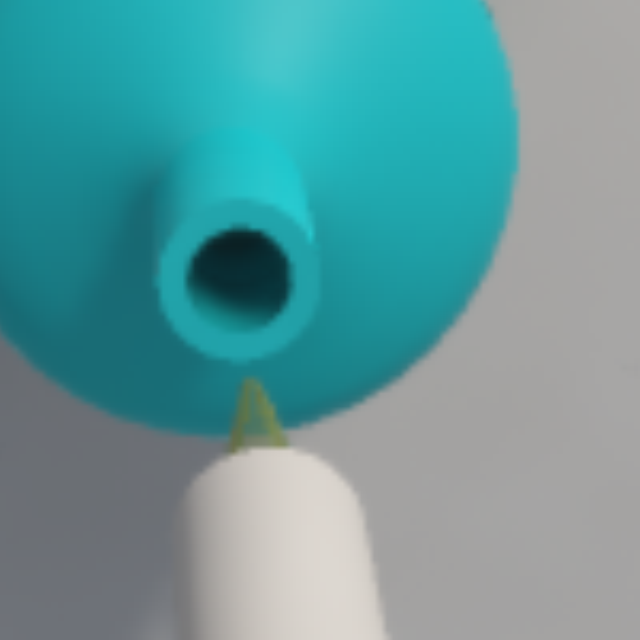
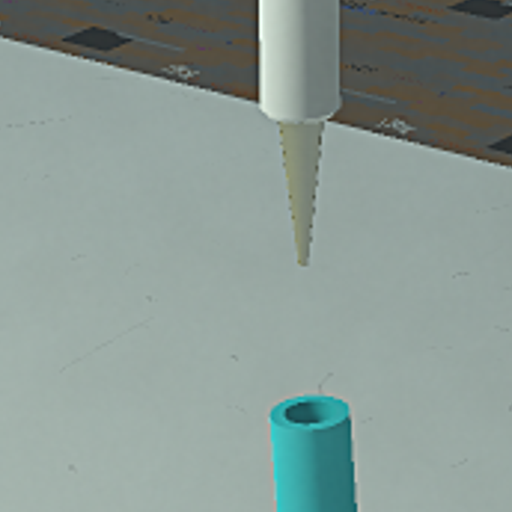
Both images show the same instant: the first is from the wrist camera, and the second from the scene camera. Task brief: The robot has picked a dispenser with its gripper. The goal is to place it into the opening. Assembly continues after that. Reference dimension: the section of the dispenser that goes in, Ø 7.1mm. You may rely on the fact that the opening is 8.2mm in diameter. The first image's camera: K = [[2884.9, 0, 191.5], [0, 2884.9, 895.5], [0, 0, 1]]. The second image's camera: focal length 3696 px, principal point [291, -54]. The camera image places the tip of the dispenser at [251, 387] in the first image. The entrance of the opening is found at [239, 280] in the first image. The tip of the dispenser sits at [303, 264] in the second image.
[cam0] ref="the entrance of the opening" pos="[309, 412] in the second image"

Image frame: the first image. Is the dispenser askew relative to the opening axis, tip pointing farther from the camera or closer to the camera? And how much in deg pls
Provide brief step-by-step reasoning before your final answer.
Tip at [251, 387]
30 mm back along its center line: [272, 569]
If it were straight, that would be at [267, 534]
The difference has a component of 35.5 px farther from the camera
At about 15.71 px/mm, that's 35.5 / 15.71 = 2.3 mm
Its tail end leans asin(2.3 / 30) = 4° that way, so its tip points closer to the camera
Answer: closer, 4°
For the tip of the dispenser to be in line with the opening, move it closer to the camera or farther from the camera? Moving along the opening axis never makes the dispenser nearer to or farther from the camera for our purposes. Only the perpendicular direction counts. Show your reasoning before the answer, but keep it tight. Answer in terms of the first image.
The first image: tip at [251, 387], opening at [239, 280]
The second image: tip at [303, 264], opening at [309, 412]
Let g be the gap along the axis, d the offset away from the first image's camera, and s the offset to the right in the first image
s ≈ 0.0 mm
In the first image it looks 7.3 mm out along the axis: 0.26 g + 0.97 d = 7.3
In the second image it looks 22.7 mm out along the axis: 0.9 g + 0.3 d + 0.31 s = 22.7
Solving: g = 24.9 mm, d = 0.8 mm
Answer: closer
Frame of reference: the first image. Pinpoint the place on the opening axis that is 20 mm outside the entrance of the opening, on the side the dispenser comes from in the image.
[247, 354]
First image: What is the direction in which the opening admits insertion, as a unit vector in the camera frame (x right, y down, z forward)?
[-0.01, -0.45, 0.89]
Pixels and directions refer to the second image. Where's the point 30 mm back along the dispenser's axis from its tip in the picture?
[300, 78]
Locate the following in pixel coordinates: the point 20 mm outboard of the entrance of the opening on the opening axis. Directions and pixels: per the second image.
[301, 295]
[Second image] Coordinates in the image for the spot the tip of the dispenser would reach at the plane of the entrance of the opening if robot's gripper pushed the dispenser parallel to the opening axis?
[314, 410]
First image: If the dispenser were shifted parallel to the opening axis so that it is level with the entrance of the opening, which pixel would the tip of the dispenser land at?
[240, 292]
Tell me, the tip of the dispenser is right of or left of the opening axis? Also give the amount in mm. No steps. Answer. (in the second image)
right, 0.7 mm
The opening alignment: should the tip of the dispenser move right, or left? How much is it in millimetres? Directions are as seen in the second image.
left, 0.7 mm
